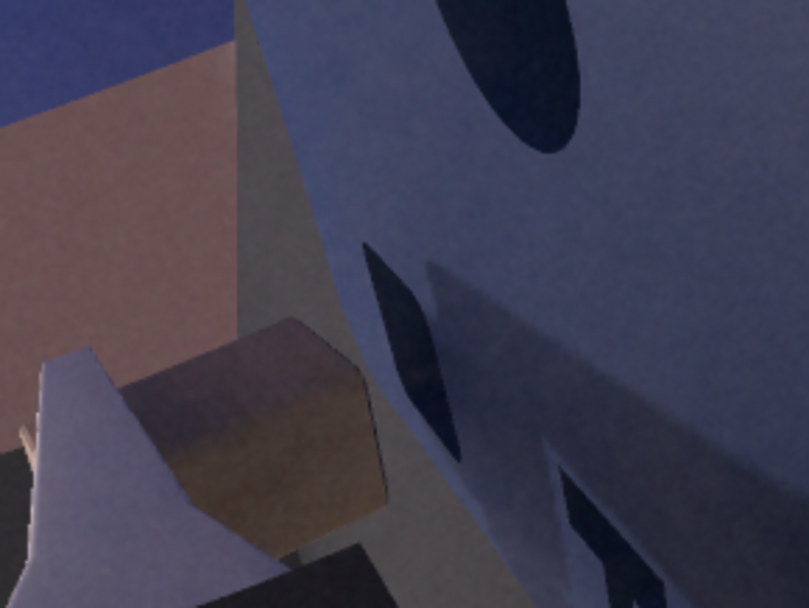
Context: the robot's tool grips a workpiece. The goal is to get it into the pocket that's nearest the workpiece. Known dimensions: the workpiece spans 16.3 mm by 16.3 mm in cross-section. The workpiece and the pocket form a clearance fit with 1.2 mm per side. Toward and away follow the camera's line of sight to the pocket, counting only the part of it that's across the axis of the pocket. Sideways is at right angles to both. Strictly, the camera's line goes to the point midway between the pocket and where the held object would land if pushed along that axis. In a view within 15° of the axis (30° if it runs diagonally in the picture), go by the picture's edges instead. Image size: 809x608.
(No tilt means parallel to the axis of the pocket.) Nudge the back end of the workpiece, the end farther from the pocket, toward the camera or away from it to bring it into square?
Away from it

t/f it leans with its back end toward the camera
true

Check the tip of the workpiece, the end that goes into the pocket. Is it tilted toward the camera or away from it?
Away from it

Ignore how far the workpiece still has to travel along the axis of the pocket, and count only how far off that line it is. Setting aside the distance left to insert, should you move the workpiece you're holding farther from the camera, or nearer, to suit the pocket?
Nearer

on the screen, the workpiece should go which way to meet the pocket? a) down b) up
b

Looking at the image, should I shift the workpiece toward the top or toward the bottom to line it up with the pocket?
Shift it toward the top of the image.

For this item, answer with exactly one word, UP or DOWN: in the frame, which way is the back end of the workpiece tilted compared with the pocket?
DOWN
